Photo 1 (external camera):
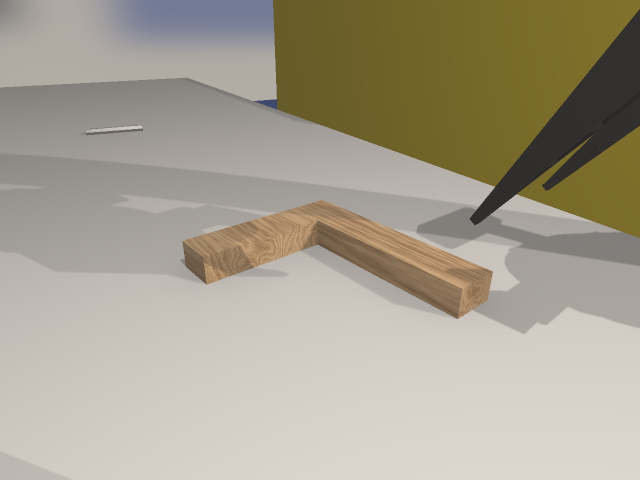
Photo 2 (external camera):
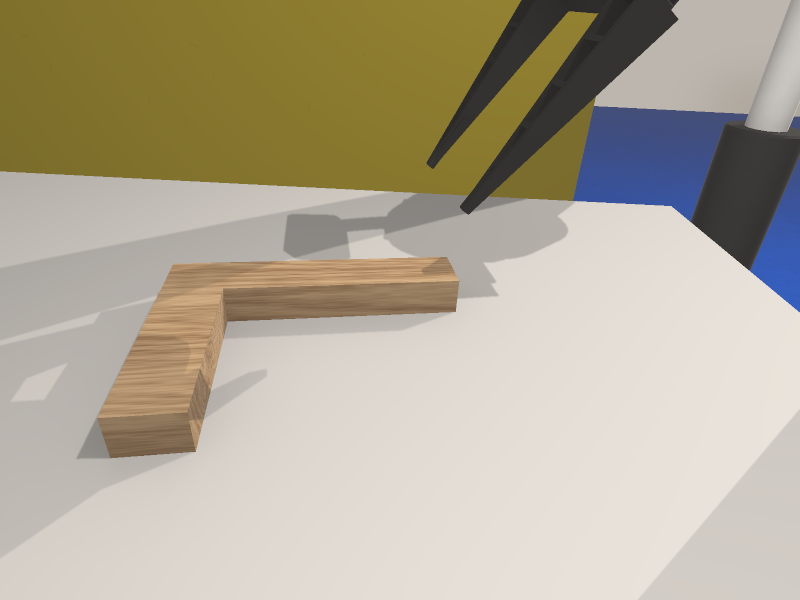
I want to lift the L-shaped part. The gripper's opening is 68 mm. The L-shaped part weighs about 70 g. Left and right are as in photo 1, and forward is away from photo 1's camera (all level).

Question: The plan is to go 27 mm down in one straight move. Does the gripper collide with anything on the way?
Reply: No.
